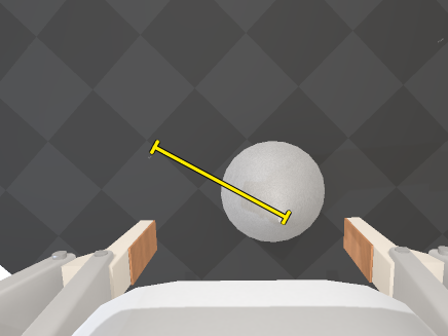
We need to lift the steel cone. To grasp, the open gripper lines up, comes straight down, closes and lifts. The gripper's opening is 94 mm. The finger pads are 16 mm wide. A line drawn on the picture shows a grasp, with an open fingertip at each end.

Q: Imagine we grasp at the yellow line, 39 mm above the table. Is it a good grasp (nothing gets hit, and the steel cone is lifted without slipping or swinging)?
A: No.
